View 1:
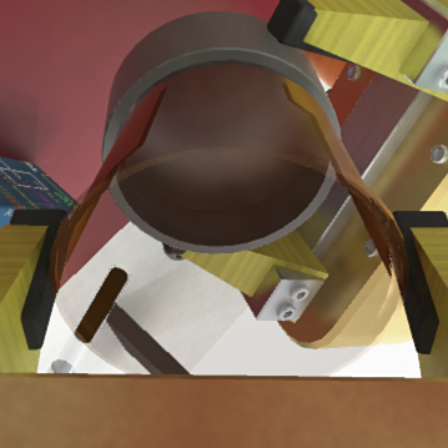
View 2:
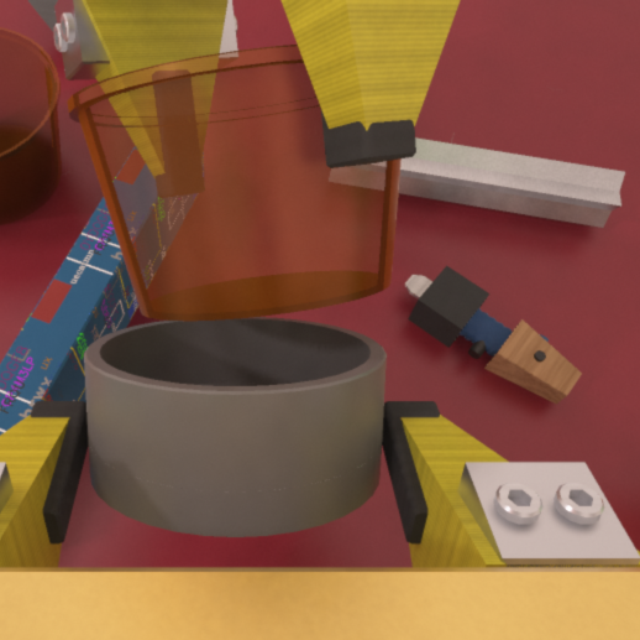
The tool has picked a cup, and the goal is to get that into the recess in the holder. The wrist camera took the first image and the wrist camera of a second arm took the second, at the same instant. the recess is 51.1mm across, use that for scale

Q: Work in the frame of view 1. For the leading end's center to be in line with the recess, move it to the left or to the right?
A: Left
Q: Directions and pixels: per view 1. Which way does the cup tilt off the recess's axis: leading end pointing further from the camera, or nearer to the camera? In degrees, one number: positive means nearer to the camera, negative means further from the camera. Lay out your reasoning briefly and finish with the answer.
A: If it were straight, the cup would be seen about 32° from end-on
It's seen about 37° from end-on
Its back end leans 37 - 32 = 5° further from the camera, so its leading end points nearer to the camera
Answer: 5
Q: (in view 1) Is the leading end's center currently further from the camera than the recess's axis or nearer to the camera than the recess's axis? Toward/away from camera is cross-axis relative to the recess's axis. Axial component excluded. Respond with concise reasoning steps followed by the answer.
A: View 1: leading end at (227, 160), recess at (222, 160)
View 2: leading end at (264, 294), recess at (235, 345)
Let g be the gap along the axis, d the offset away from view 1's camera, and s the offset to the right in view 1
s ≈ 1.2 mm
In view 1 it looks 0.0 mm out along the axis: 0.53 g + 0.85 d - 0.01 s = 0.0
In view 2 it looks 9.8 mm out along the axis: 0.97 g - 0.13 d - 0.2 s = 9.8
Solving: g = 9.6 mm, d = -5.9 mm
Answer: Nearer
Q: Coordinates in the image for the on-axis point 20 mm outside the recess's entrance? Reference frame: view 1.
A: (230, 210)
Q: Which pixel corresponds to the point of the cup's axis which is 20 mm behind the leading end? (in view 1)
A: (227, 221)
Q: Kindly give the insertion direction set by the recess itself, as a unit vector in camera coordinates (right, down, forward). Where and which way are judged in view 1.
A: [-0.06, -0.52, 0.85]
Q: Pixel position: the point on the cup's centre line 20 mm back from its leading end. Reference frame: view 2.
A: (252, 188)
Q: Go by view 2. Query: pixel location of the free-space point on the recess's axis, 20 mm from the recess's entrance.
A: (235, 240)
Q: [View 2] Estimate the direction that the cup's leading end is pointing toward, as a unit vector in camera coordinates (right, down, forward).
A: [0.12, 0.98, 0.18]
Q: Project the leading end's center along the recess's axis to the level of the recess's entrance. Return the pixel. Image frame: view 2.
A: (263, 343)
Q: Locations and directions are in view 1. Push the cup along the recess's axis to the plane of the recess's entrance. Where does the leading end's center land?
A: (224, 138)
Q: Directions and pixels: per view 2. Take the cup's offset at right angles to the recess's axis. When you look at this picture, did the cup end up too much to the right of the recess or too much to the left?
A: right
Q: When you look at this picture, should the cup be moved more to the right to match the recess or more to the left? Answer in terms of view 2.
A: left
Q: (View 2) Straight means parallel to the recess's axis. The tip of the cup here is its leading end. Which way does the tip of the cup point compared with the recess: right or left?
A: Right
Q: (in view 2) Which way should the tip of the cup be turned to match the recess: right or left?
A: Left
